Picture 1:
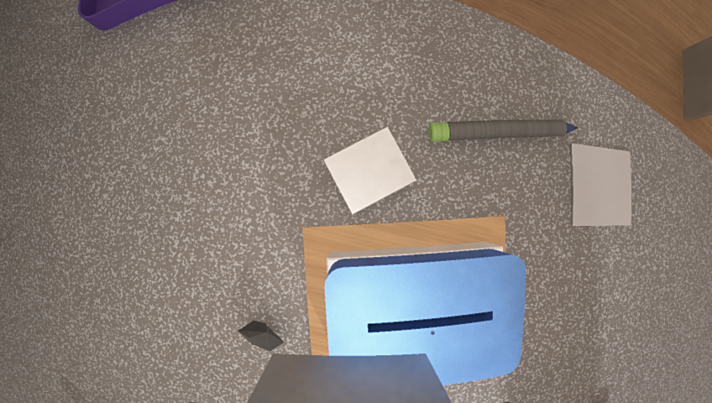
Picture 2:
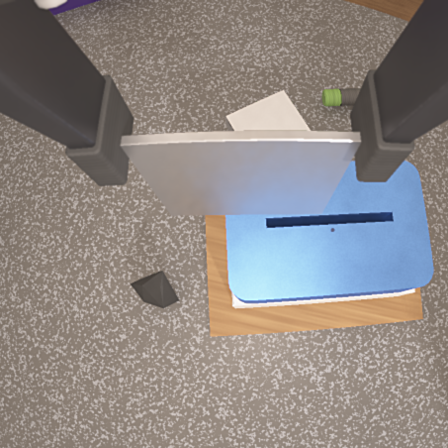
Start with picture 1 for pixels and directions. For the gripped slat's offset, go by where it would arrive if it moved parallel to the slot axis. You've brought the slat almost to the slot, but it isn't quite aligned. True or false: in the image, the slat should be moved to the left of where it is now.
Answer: False
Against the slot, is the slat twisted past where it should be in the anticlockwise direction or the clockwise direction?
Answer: clockwise
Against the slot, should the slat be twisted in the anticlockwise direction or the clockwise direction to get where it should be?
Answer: anticlockwise
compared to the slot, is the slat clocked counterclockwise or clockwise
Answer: clockwise
